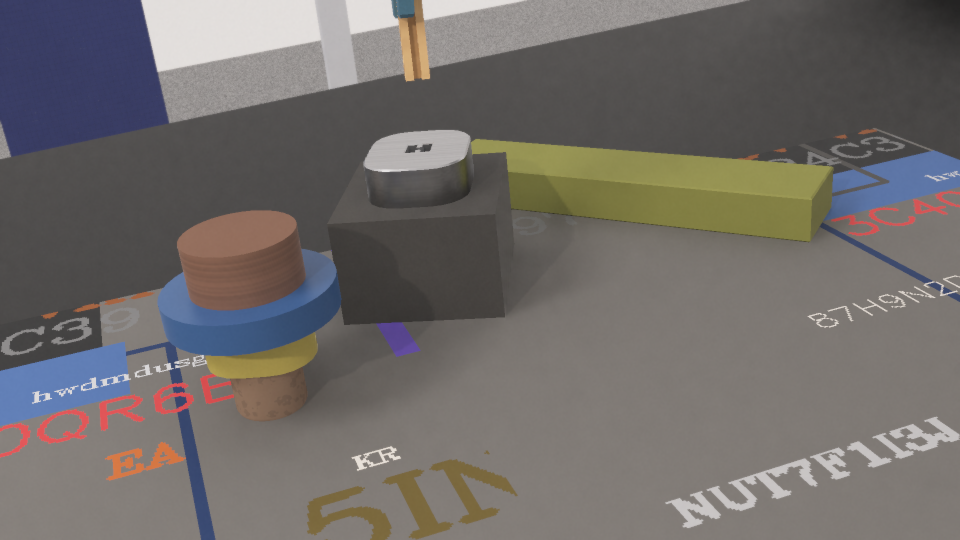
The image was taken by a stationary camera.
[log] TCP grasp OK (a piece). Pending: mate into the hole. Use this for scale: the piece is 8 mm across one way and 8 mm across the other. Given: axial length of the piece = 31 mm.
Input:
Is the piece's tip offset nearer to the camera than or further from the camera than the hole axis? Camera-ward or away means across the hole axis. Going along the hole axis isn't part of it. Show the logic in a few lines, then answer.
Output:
Lower end at [417, 77], hole at [418, 147]
Gap along the axis ≈ 25.6 mm
Pushed straight in, it lands at [426, 150]
Its miss has a component of 3.6 px nearer to the camera
Scale that way ≈ 0.9 px/mm
Offset = 3.6 / 0.9 = 4.0 mm
So: Nearer
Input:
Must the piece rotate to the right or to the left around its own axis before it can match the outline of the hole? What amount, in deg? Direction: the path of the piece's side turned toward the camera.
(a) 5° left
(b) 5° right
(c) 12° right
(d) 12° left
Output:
d
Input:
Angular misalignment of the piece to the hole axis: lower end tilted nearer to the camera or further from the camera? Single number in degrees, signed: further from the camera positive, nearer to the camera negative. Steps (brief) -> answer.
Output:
If it were straight, the piece would be seen about 76° from end-on
It's seen about 80° from end-on
Its back end leans 80 - 76 = 4° further from the camera, so its lower end points nearer to the camera
So: -4
